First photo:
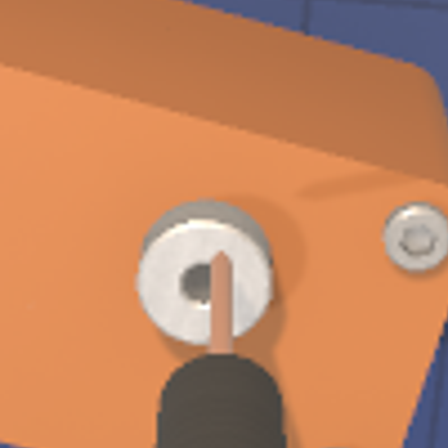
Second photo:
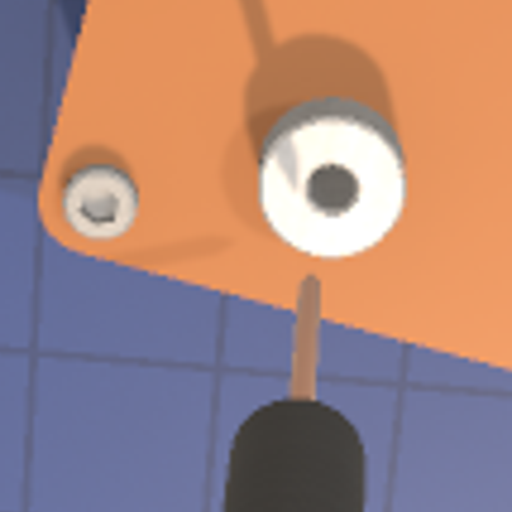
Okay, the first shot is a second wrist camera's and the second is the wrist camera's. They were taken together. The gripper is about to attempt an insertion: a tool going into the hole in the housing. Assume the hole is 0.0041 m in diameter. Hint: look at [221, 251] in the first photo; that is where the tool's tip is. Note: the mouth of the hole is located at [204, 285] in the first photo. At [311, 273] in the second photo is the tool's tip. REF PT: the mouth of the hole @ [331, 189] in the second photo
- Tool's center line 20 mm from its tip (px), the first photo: [221, 343]
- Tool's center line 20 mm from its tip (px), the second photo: [303, 381]
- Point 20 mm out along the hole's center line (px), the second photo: [331, 279]
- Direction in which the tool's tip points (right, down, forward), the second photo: [0.03, -0.35, 0.94]
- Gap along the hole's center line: 5.0 mm
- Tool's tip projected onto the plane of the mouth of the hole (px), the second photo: [311, 251]
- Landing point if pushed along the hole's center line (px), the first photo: [222, 230]
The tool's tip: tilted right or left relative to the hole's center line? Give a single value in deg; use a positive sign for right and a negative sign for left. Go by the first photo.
-1
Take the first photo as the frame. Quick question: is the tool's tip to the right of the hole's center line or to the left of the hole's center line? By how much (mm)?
1.4 mm right
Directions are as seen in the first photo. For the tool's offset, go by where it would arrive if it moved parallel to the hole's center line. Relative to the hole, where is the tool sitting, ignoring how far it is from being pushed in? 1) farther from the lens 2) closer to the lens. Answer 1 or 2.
2
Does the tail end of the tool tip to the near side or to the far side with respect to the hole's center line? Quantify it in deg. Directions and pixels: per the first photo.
2° to the near side
